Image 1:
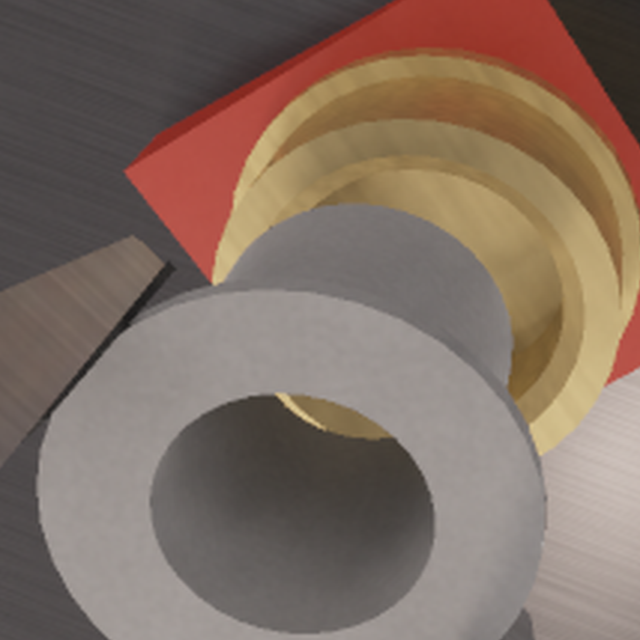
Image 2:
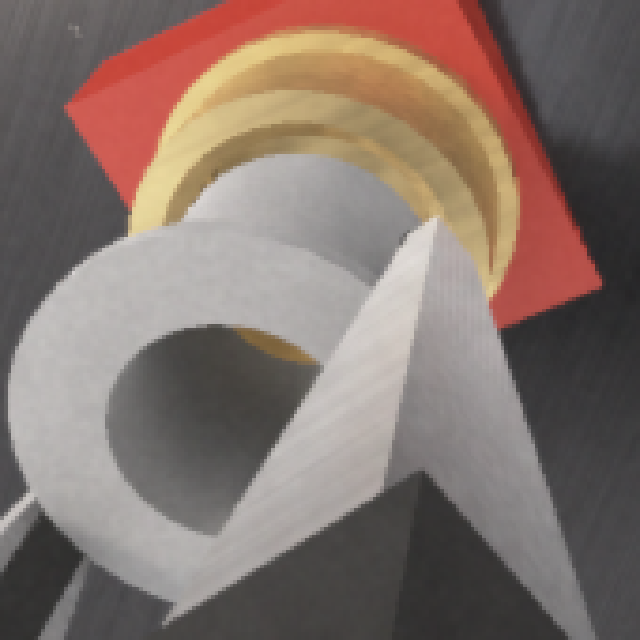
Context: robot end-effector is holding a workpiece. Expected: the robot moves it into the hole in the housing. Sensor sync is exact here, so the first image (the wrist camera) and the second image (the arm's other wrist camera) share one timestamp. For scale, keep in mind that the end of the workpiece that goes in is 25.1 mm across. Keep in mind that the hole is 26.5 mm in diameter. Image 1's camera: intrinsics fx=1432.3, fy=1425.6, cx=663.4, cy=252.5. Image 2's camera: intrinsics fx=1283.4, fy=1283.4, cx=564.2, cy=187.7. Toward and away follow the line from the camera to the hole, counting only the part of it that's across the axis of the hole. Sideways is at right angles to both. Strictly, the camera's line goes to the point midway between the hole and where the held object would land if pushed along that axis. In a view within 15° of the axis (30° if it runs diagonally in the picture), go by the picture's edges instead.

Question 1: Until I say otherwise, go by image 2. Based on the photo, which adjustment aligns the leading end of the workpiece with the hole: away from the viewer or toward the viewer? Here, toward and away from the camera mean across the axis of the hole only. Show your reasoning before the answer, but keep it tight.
Image 2: leading end at (307, 276), hole at (309, 263)
Image 1: leading end at (364, 341), hole at (417, 313)
Let g be the gap along the axis, d the offset away from image 2's camera, and s the offset to the right in image 2
s ≈ 0.4 mm
In image 2 it looks 1.2 mm out along the axis: 0.47 g + 0.88 d = 1.2
In image 1 it looks -3.5 mm across the axis (right is positive): 1.0 d + 0.02 s = -3.5
Solving: g = 9.1 mm, d = -3.5 mm
=> away

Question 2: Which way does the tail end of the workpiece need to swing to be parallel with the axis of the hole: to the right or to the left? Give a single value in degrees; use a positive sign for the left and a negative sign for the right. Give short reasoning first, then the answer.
Leading end at (307, 276)
20 mm back along its center line: (256, 385)
If it were straight, that would be at (256, 385)
The difference has a component of 0.0 px to the left
At about 12.54 px/mm, that's 0.0 / 12.54 = 0.0 mm
Its tail end leans asin(0.0 / 20) = 0° that way
=> 0

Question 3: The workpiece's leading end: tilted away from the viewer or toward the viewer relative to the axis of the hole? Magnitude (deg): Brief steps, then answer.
Leading end at (307, 276)
20 mm back along its center line: (256, 385)
If it were straight, that would be at (256, 385)
The difference has a component of 0.0 px toward the viewer
At about 10.57 px/mm, that's 0.0 / 10.57 = 0.0 mm
Its tail end leans asin(0.0 / 20) = 0° that way
=> 0°
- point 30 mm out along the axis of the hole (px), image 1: (358, 488)
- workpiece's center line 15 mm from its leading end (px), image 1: (329, 428)
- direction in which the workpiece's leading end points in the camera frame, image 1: [-0.02, -0.38, 0.92]
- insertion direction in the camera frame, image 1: [-0.02, -0.38, 0.92]
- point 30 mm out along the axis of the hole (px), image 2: (233, 423)
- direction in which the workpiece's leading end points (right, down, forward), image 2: [0.02, -0.38, 0.93]
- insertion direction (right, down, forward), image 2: [0.02, -0.38, 0.93]
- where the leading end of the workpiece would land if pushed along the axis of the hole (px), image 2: (325, 237)
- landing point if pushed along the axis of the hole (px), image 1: (382, 297)

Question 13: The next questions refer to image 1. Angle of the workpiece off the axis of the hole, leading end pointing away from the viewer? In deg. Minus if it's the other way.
0
